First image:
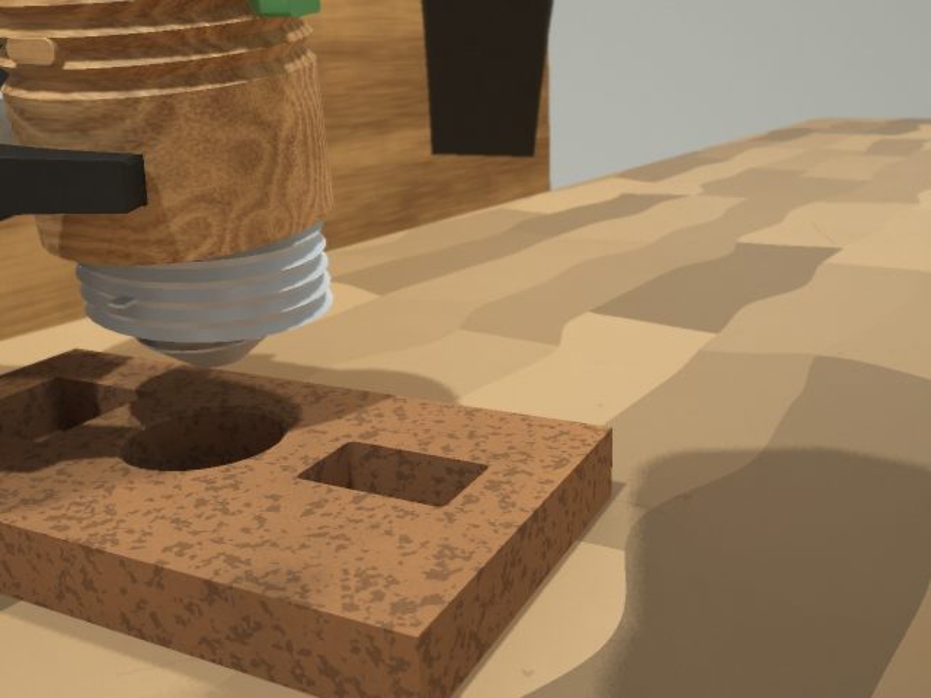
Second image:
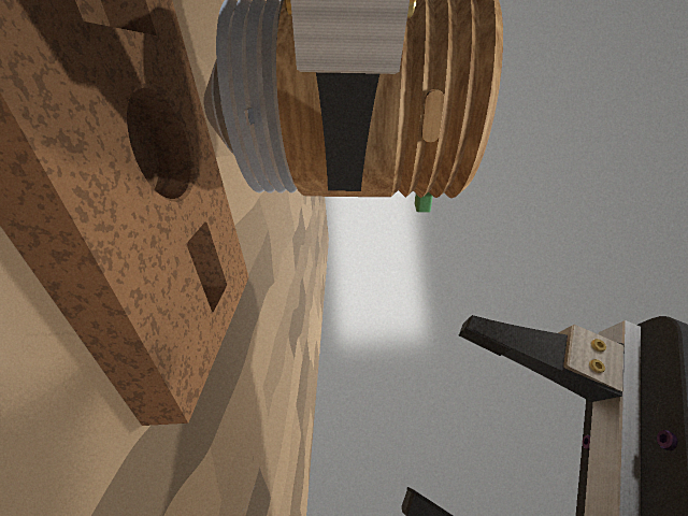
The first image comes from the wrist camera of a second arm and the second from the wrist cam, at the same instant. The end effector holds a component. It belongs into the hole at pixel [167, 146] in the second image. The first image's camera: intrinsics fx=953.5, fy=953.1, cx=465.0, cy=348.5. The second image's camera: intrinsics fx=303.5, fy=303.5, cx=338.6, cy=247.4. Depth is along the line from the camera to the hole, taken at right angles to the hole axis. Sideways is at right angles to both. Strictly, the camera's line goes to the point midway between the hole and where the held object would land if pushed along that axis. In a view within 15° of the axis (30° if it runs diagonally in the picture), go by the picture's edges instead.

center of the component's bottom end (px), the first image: [217, 354]
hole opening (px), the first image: [203, 435]
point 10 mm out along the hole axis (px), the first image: [197, 389]
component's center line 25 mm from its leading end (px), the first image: [197, 245]
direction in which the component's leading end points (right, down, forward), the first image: [0.06, 0.90, 0.43]
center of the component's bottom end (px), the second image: [214, 108]
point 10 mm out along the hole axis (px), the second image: [198, 143]
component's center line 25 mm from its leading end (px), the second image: [285, 107]
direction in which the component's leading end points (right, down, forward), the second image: [-0.99, -0.03, 0.12]
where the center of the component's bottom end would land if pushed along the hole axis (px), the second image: [180, 111]
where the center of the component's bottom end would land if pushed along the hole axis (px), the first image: [224, 404]
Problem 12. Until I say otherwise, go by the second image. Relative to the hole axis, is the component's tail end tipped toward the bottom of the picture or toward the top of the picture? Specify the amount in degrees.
down, 3 deg
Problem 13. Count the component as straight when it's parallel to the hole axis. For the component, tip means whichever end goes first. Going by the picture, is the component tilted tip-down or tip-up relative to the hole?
tip-up
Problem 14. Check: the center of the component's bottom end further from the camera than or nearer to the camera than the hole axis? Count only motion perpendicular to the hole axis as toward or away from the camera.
further
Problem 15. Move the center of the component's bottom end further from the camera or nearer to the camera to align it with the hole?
nearer
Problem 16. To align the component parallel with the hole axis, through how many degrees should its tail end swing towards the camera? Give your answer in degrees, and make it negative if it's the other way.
-7
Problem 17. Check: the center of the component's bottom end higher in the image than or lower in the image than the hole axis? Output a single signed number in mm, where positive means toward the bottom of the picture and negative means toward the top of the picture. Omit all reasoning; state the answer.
-9.9
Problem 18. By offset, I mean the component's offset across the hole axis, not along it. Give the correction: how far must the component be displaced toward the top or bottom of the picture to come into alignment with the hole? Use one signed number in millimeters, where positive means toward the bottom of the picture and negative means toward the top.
+9.9 mm
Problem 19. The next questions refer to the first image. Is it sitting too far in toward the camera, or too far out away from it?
Too far out away from it
